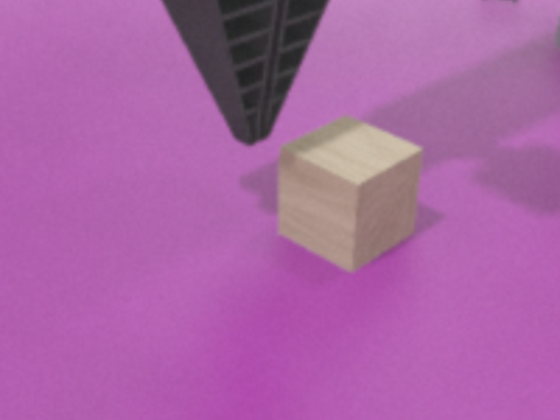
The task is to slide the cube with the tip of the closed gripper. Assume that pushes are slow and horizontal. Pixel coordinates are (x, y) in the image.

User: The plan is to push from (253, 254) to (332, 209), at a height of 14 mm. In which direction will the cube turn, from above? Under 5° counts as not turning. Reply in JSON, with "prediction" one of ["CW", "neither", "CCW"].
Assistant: {"prediction": "neither"}
